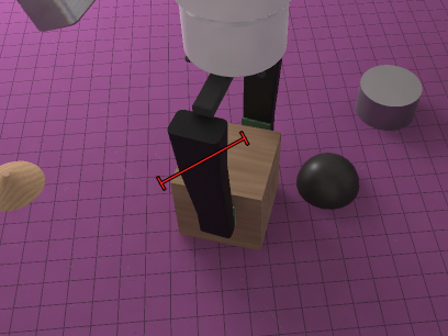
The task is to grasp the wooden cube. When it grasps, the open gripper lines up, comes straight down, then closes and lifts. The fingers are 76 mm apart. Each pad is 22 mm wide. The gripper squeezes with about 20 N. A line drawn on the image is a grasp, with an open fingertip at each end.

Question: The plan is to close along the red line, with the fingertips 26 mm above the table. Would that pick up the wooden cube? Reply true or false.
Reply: false
